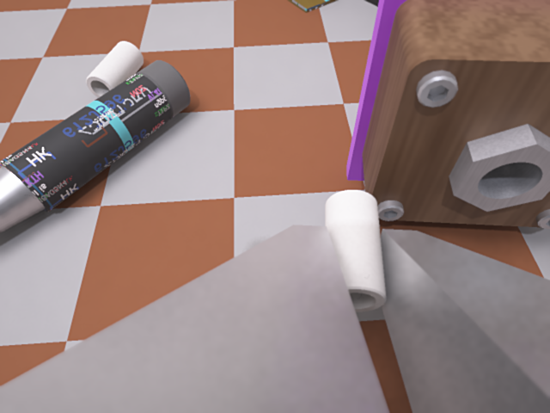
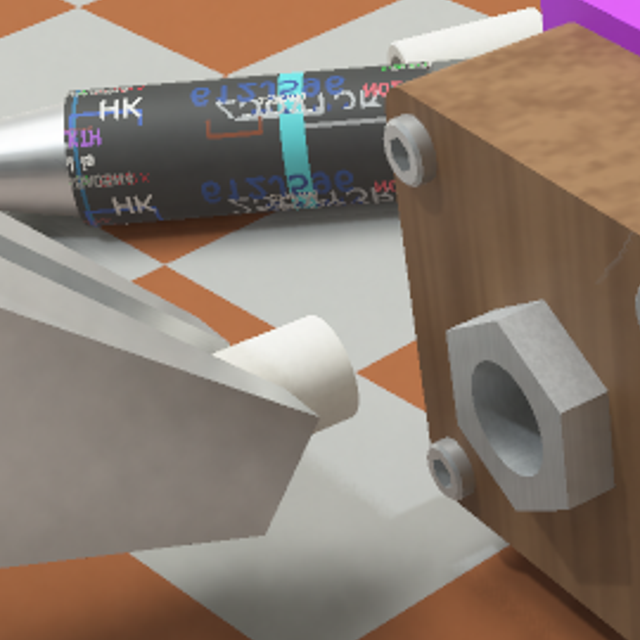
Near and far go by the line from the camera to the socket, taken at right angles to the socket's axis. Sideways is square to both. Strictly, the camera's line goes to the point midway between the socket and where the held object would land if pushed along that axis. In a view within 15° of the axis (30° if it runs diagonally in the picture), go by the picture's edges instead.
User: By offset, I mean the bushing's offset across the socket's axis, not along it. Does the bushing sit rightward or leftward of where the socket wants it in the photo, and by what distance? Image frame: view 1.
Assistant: Leftward, 32.7 mm
